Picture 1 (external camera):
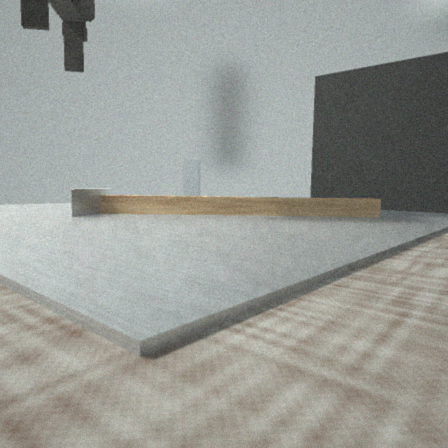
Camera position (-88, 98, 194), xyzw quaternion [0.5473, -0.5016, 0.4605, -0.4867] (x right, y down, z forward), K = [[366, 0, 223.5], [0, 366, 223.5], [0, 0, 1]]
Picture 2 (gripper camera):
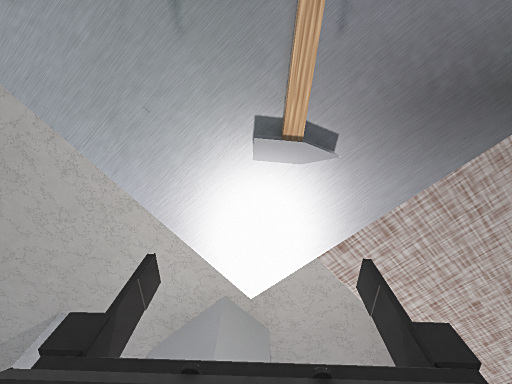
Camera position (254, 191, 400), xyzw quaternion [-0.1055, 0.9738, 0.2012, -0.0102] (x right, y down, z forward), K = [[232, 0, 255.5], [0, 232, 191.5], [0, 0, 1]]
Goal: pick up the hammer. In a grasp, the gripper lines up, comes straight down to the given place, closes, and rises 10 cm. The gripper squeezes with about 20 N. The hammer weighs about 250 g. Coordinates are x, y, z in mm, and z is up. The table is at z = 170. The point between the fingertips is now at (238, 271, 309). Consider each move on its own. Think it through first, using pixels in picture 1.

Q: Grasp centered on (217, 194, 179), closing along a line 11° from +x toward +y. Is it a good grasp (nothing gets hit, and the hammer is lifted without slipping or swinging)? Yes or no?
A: Open fingertips: (143, 200) and (130, 206)
Their height above the table: 9 mm
Way in: clear.
The fingers overlap it by 7 mm from their tips.
Width at the pads: 19 mm
Once gripped, the pads press on it head-on.
Weight: about 250 g
Center of mass: (116, 201), 19 mm horizontally from the middle of where it's gripped
The pads can hold that.
Answer: Yes

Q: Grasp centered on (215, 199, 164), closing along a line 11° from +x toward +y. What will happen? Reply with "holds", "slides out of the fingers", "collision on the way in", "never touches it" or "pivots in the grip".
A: Open fingertips: (137, 215) and (121, 227)
Their height above the table: -6 mm
Way in: a finger hits the table at (134, 220).
Answer: collision on the way in
